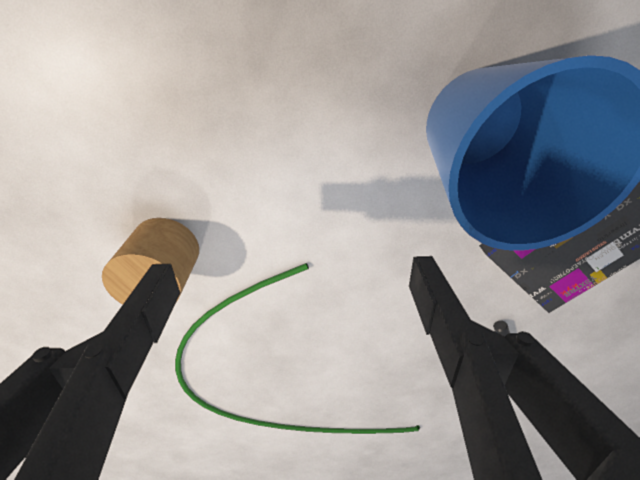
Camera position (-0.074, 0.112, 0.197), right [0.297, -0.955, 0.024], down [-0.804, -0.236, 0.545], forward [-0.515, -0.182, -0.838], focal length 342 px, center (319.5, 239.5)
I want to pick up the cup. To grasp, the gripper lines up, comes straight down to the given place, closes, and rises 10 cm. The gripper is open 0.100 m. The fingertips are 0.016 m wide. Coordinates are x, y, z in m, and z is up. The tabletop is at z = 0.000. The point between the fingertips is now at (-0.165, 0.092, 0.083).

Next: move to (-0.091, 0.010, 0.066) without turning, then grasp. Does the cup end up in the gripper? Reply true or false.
true
